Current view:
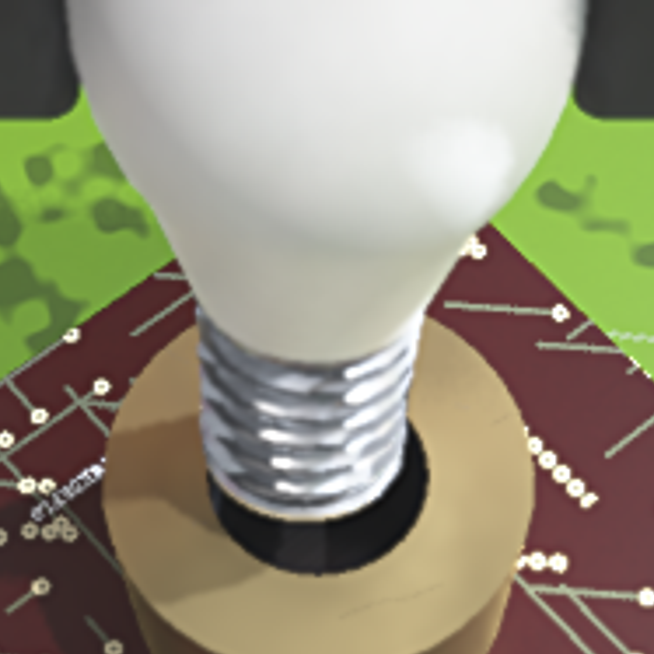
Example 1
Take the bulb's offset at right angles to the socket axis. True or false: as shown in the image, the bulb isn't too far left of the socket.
False
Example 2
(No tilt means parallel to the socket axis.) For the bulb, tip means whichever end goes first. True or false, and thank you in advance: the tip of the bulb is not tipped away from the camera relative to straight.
True
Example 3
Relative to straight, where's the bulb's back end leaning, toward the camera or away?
It's leaning away from the camera.
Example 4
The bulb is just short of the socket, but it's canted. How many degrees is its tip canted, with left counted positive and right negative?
+4°
